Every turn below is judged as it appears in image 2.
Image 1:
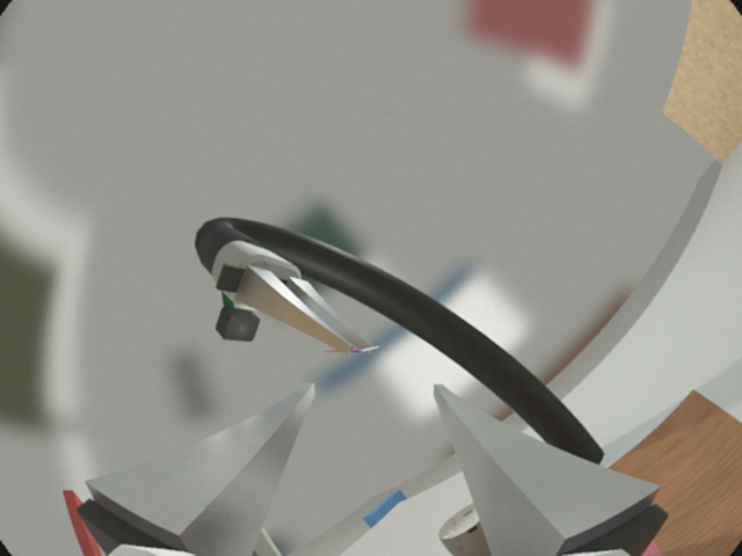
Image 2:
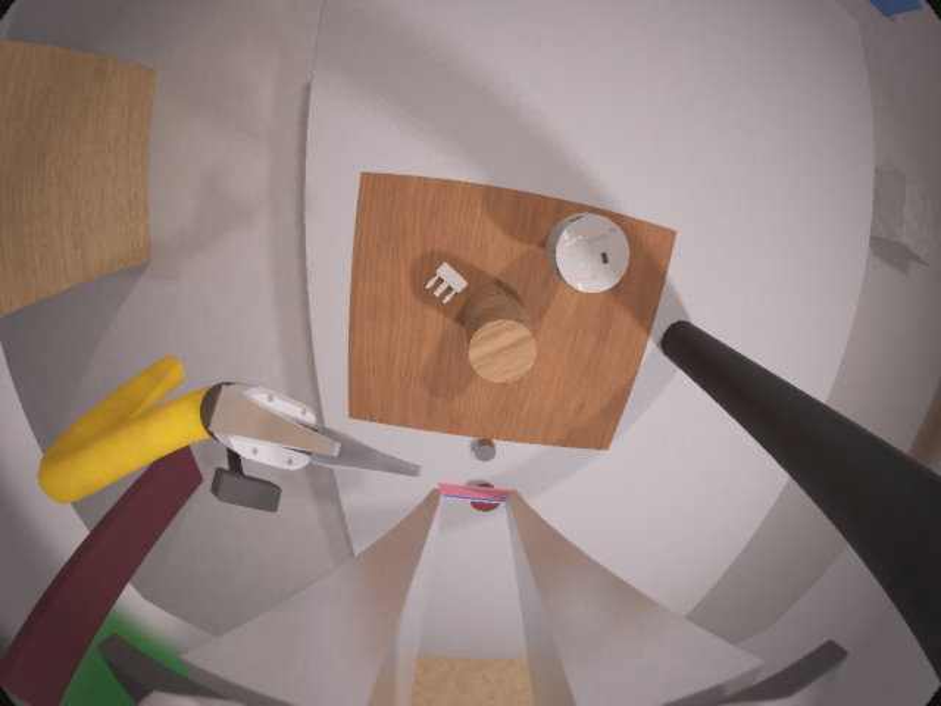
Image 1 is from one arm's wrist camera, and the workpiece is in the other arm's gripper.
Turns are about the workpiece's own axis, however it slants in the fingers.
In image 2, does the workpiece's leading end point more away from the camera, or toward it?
away
